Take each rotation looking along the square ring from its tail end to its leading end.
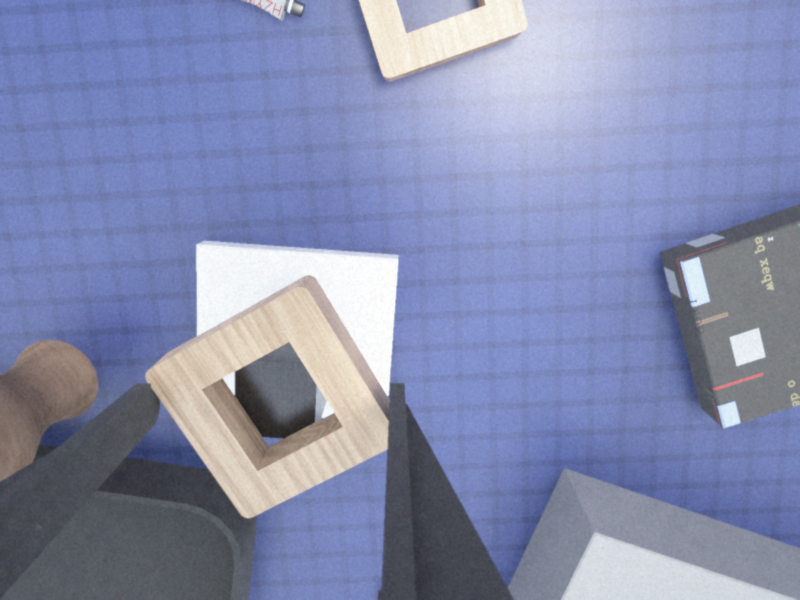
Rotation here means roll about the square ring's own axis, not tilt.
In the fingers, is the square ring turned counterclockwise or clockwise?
counterclockwise
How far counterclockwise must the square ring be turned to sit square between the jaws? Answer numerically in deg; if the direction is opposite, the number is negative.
-29
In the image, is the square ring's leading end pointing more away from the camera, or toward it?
away
